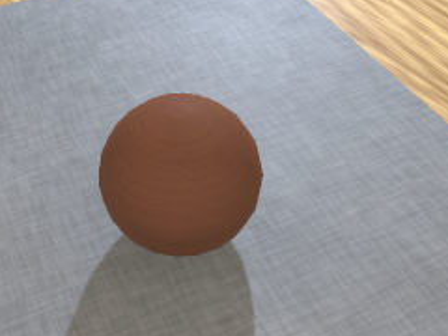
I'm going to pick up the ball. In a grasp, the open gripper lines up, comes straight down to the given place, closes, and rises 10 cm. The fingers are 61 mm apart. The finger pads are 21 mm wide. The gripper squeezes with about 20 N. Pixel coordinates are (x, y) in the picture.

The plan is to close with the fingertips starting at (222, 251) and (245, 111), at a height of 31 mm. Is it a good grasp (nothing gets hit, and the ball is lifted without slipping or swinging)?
Yes
